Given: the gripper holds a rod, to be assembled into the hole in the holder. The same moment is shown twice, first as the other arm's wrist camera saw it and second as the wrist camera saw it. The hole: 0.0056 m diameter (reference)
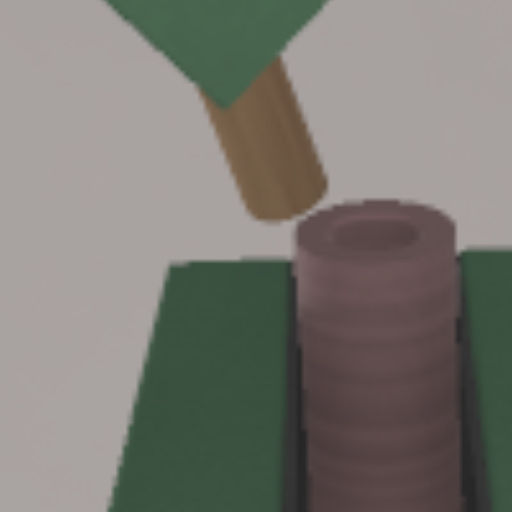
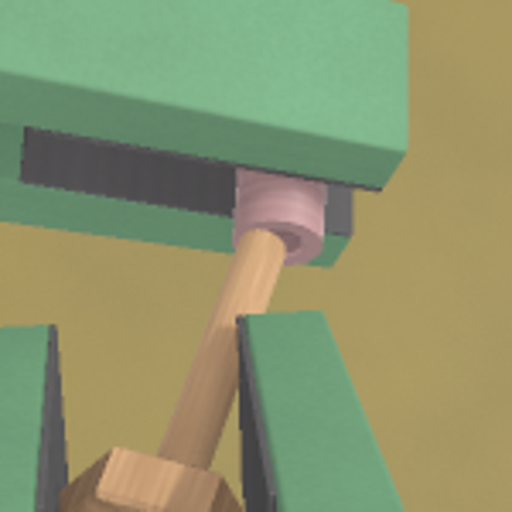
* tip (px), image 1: [286, 193]
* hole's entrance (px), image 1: [374, 231]
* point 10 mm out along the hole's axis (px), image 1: [368, 77]
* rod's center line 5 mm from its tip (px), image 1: [261, 129]
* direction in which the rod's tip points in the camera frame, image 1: [0.24, 0.73, 0.64]
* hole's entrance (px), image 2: [277, 243]
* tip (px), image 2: [262, 247]
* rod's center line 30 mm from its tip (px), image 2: [186, 454]
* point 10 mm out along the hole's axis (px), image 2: [271, 324]
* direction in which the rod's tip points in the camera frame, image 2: [0.25, -0.71, 0.66]
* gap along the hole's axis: 3.9 mm
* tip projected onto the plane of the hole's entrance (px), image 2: [264, 216]
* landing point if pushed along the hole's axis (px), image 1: [289, 253]
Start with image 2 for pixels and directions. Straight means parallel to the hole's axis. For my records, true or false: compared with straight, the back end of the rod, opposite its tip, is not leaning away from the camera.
True
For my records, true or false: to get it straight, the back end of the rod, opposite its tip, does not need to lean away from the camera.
False
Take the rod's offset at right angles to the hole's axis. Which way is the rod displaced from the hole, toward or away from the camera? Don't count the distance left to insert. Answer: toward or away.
toward
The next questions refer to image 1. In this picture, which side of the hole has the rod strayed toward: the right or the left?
It has strayed toward the left.
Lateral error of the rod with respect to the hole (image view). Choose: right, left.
Left
